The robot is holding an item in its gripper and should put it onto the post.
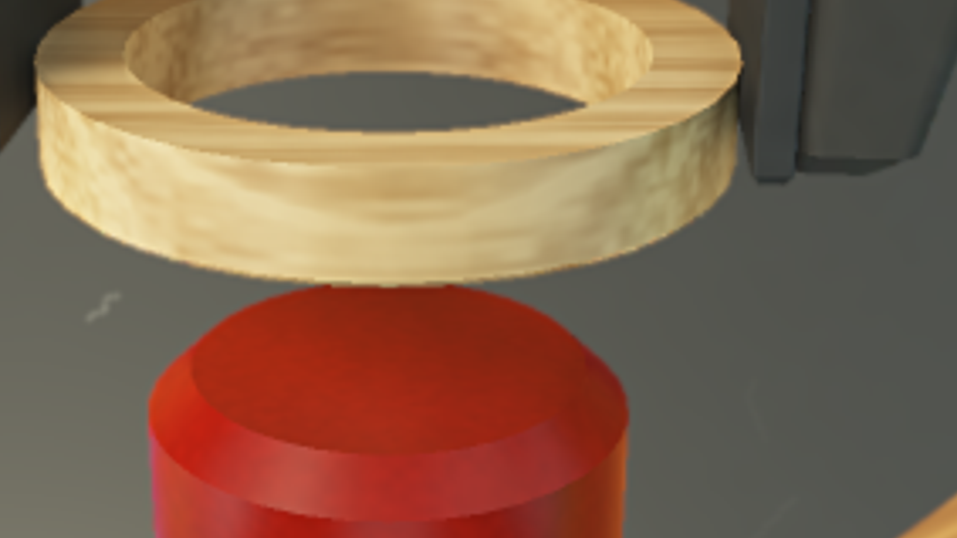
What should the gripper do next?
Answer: It's lined up and straight, so slide it straight on.
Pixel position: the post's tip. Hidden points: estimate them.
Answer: [388, 359]
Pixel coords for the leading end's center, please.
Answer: [388, 150]
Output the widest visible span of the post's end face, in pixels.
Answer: 394 px
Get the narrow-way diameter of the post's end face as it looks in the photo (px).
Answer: 174 px
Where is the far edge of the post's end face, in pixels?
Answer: [388, 280]
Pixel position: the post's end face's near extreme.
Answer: [388, 455]
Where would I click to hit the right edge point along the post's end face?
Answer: [585, 359]
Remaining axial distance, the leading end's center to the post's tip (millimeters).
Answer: 10.2 mm
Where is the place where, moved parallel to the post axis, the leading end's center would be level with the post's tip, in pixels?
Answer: [388, 359]
